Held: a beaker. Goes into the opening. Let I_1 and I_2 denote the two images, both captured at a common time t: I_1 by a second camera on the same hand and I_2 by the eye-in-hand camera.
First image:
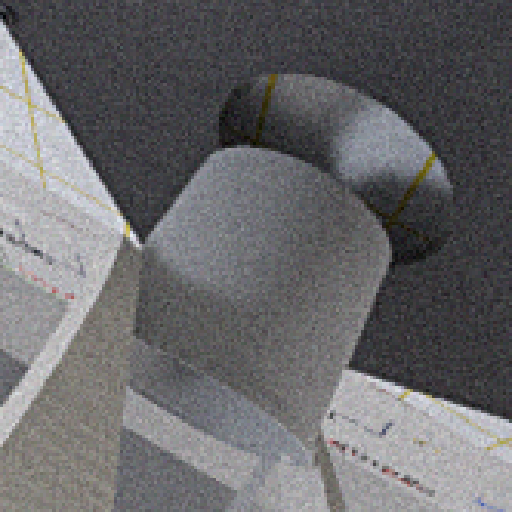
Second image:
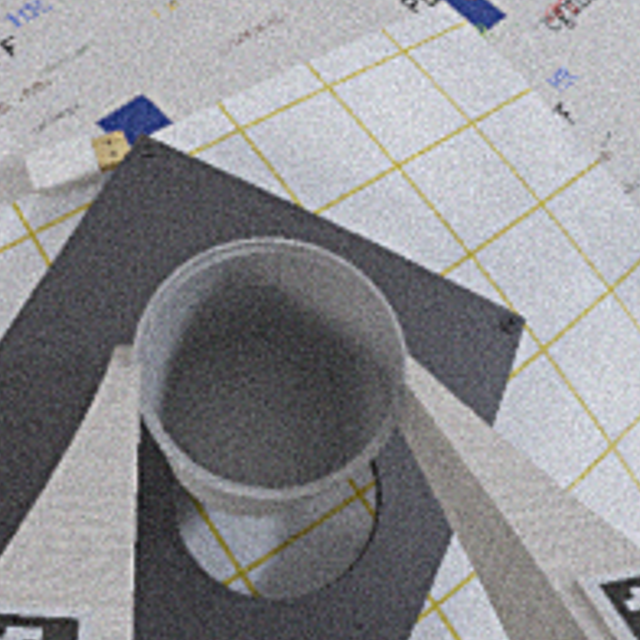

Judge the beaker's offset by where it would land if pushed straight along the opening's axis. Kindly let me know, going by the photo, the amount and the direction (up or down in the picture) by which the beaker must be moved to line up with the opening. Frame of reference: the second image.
Down, 17.7 mm
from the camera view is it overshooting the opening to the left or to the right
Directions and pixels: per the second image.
to the left
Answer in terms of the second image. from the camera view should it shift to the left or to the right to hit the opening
to the right
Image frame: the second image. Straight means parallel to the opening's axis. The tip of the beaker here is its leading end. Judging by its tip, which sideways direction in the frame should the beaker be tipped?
Left
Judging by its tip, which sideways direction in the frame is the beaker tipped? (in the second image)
Right
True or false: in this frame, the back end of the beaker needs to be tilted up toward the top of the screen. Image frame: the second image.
False
